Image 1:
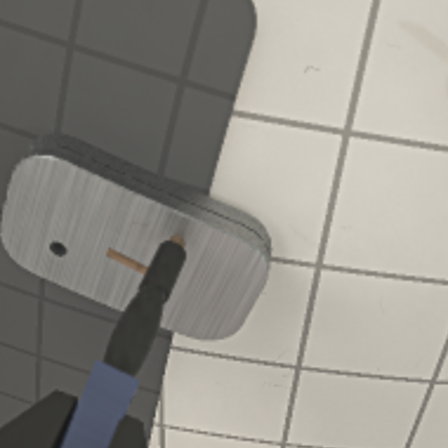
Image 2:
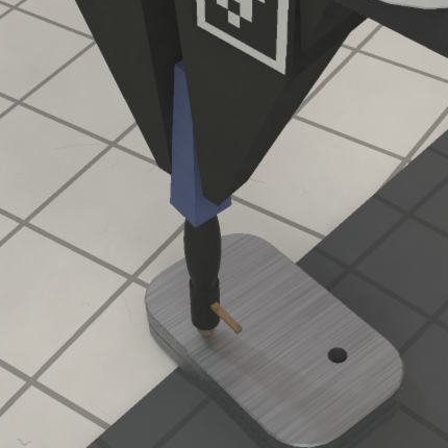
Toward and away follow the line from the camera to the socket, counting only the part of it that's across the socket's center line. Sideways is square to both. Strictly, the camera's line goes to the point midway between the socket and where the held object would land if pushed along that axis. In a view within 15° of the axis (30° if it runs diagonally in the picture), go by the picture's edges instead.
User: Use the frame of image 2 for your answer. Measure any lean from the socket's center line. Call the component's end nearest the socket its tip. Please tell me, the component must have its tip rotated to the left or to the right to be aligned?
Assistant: To the right.
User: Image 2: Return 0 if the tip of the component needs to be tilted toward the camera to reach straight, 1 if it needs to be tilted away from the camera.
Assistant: 0
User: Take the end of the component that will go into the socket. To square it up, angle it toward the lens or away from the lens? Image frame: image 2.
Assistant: Toward the lens
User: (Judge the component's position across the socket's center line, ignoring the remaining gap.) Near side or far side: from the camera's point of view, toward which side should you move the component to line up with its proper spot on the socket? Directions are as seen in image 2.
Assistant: Near side
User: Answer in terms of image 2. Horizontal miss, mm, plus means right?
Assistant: -26.7 mm
